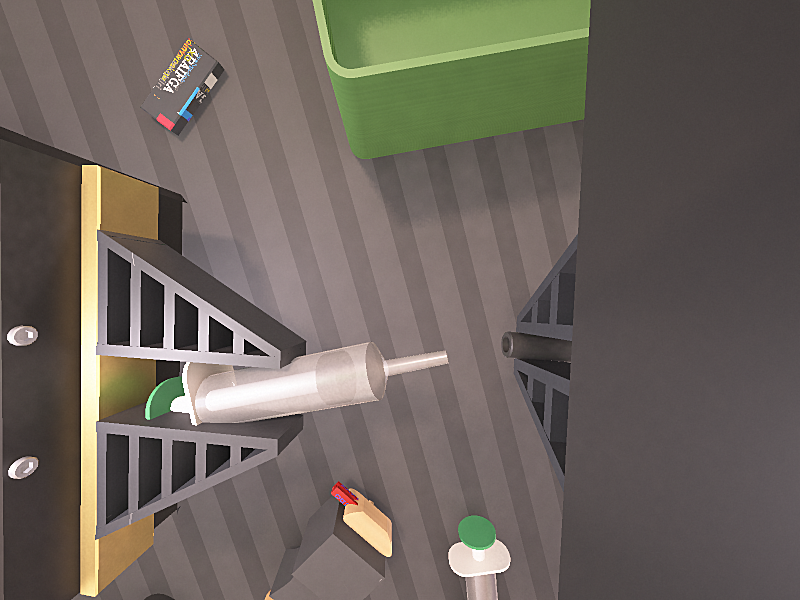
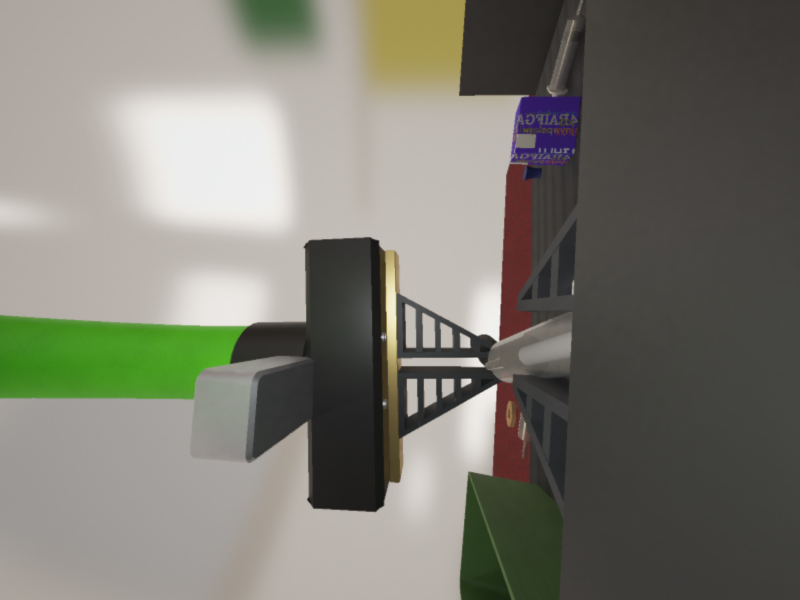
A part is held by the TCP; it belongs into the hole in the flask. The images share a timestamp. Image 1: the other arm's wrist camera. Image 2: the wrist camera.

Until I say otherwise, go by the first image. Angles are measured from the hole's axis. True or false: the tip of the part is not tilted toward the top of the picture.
False
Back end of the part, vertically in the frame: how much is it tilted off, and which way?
15°, down
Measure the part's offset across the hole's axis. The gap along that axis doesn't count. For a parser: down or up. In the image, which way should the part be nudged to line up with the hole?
up
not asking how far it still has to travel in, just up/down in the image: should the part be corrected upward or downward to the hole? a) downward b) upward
b
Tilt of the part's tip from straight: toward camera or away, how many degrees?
Toward, 18°
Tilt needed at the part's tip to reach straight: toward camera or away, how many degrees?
Away, 18°
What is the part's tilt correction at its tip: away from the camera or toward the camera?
The tip needs 18° away from the camera.
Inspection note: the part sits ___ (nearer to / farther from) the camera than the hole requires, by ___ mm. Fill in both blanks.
Nearer to, 7.5 mm
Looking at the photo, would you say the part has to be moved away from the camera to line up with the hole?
Yes
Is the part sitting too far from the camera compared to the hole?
No
